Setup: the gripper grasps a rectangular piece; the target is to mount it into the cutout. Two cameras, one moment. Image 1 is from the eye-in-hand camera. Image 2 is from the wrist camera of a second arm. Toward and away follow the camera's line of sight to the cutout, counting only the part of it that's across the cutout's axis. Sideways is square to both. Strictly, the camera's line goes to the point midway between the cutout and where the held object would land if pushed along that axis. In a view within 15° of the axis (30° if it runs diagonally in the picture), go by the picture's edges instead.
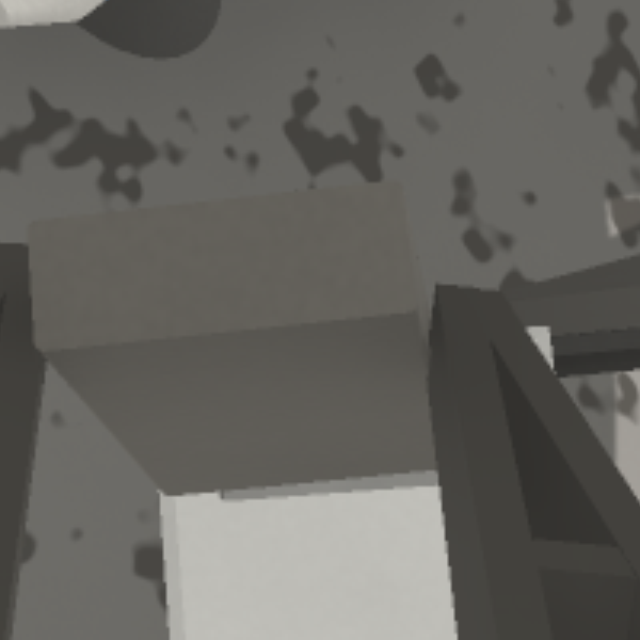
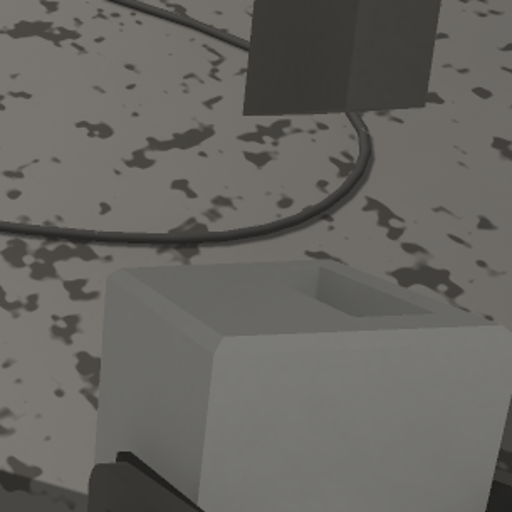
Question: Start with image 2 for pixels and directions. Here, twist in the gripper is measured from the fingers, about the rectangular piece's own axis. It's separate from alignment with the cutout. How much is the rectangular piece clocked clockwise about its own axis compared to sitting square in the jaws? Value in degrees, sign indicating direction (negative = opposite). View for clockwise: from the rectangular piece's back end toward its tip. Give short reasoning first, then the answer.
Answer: Across its tip, its midline runs from (287, 112) to (360, 111)
Square in the fingers, that would run from (285, 113) to (363, 111)
So it's rolled about 10° anticlockwise
Final answer: -10
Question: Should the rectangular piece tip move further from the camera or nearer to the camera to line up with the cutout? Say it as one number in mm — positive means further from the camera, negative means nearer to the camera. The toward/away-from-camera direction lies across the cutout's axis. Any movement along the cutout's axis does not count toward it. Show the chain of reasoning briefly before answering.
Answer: Tip at (324, 112), cutout at (334, 289)
Gap along the axis ≈ 17.0 mm
Pushed straight in, it lands at (301, 281)
Its miss has a component of 5.8 px further from the camera
Scale that way ≈ 2.15 px/mm
Offset = 5.8 / 2.15 = 2.7 mm
Final answer: -2.7
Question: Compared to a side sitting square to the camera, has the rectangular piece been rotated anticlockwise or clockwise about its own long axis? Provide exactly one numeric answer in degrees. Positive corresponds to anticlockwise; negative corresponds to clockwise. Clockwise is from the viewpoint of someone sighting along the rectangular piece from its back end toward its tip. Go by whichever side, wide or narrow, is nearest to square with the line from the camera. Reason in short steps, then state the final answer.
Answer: Across its tip, its midline runs from (287, 112) to (360, 111)
Square to the camera, that would run from (283, 113) to (366, 111)
So it's rolled about 28° anticlockwise
Final answer: 28
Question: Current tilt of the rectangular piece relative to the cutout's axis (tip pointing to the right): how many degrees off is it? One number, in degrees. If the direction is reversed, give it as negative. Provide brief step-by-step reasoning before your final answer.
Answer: Tip at (324, 112)
10 mm back along its center line: (337, 3)
If it were straight, that would be at (339, 2)
The difference has a component of 1.9 px to the left
At about 11.96 px/mm, that's 1.9 / 11.96 = 0.2 mm
Its back end leans asin(0.2 / 10) = 1° that way, so its tip points to the right
Final answer: 1
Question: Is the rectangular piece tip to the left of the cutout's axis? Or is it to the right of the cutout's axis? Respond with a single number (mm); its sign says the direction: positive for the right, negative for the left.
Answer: -3.2
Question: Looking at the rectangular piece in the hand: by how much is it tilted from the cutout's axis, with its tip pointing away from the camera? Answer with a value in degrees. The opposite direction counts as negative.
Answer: -5
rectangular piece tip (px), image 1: (302, 430)
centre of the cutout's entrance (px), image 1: (352, 441)
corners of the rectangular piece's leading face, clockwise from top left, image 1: (153, 394), (443, 364), (455, 468), (162, 497)
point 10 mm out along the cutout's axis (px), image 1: (354, 420)
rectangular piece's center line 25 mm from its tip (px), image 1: (266, 359)
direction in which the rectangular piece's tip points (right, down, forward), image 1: [0.16, 0.38, 0.91]
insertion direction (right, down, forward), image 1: [0.07, 0.36, 0.93]
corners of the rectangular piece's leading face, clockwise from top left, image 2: (240, 116), (346, 108), (427, 107), (306, 114)
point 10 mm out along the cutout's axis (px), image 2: (350, 188)
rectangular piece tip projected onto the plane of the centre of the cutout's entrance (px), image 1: (303, 465)
